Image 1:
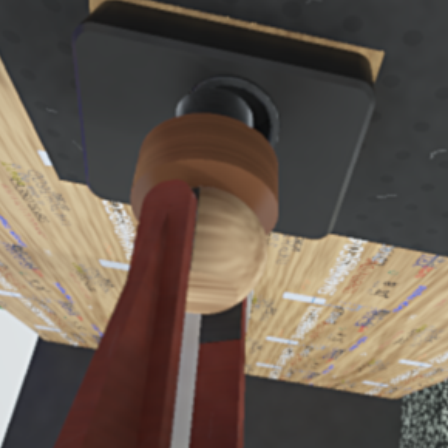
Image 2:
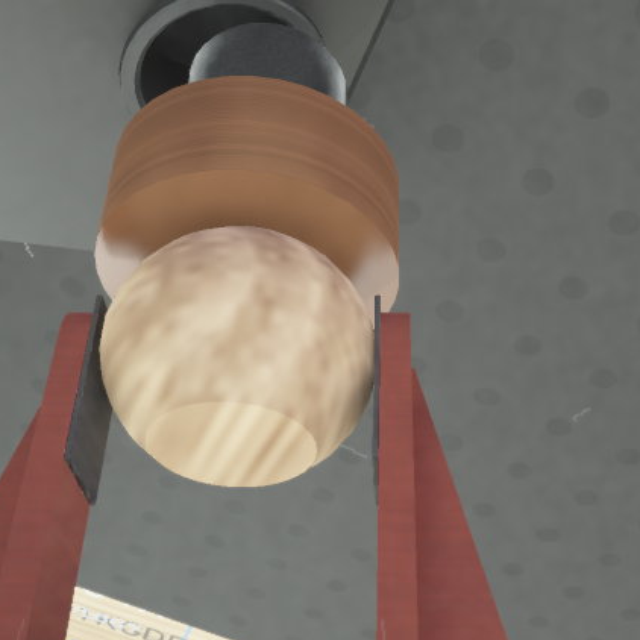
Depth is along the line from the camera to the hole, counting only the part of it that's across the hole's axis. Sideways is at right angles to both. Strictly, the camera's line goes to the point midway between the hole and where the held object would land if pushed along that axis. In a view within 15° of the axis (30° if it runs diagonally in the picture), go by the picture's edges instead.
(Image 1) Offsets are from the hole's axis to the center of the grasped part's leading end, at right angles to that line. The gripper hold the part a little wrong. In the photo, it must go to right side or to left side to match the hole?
Right side

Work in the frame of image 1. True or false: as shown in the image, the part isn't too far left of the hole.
False

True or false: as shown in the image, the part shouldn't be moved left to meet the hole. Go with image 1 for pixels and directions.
True

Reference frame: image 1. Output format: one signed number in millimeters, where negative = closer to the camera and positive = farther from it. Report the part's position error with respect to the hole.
-4

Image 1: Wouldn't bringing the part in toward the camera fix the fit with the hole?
No

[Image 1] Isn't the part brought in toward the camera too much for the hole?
Yes

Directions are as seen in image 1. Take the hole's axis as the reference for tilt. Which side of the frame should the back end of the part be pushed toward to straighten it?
Left

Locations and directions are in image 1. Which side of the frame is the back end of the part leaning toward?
Right

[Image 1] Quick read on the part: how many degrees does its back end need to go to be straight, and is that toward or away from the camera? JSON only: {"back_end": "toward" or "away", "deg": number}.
{"back_end": "toward", "deg": 10.2}

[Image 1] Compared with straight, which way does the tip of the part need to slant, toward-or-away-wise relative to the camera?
Away from the camera
